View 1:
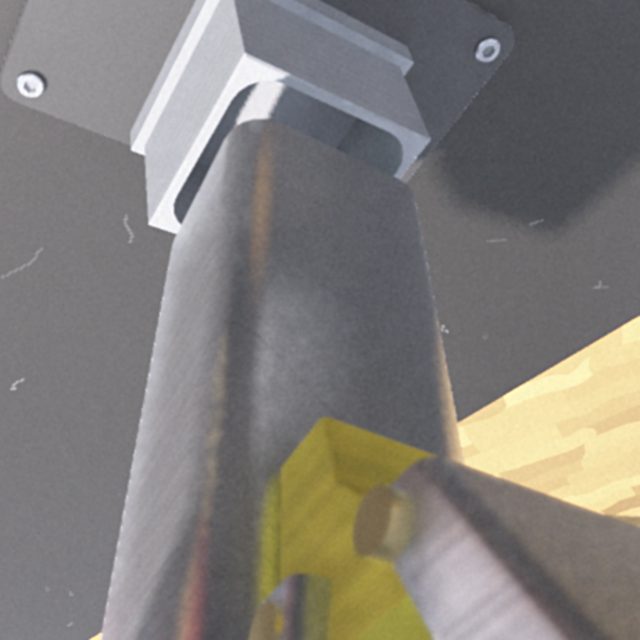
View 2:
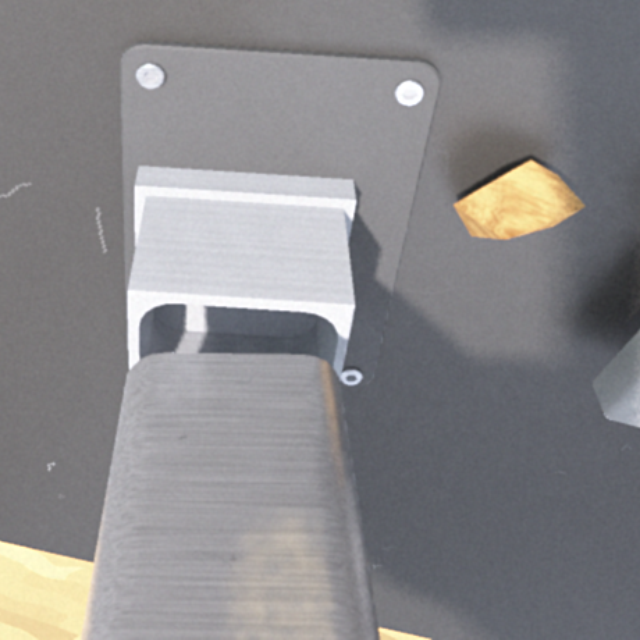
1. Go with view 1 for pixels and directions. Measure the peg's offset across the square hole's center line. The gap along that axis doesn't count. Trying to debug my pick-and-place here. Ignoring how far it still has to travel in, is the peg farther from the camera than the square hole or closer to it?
Closer
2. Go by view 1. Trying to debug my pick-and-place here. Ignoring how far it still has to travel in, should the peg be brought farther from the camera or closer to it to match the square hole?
Farther
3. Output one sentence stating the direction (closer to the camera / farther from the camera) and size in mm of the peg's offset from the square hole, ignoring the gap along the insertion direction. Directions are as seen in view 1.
The peg is 0.9 mm closer to the camera.
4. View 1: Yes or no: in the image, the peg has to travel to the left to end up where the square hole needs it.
No
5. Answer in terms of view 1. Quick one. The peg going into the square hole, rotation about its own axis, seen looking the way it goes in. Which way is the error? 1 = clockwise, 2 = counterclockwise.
2
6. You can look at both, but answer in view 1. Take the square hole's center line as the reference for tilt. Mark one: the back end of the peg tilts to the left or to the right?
left
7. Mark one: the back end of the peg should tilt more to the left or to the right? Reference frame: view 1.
right
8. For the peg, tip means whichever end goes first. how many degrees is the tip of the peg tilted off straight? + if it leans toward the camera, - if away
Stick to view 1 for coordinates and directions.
-8°
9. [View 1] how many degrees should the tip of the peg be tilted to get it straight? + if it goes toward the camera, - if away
+8°
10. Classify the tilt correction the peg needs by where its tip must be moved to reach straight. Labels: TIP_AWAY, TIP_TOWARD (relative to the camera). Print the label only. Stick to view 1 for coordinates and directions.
TIP_TOWARD
